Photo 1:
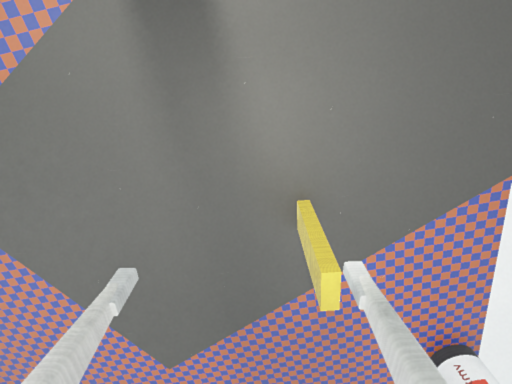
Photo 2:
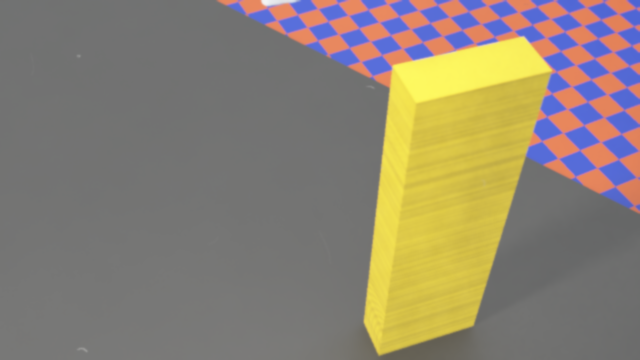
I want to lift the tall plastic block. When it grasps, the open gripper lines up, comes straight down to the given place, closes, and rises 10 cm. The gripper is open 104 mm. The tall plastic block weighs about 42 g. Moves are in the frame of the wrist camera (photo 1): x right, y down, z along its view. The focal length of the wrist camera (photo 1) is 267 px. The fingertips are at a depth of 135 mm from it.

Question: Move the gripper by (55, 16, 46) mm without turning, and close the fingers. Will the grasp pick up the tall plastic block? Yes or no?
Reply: Yes

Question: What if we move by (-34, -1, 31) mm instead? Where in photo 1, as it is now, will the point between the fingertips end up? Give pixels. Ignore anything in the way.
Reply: (189, 254)

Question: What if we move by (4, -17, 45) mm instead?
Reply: (250, 225)
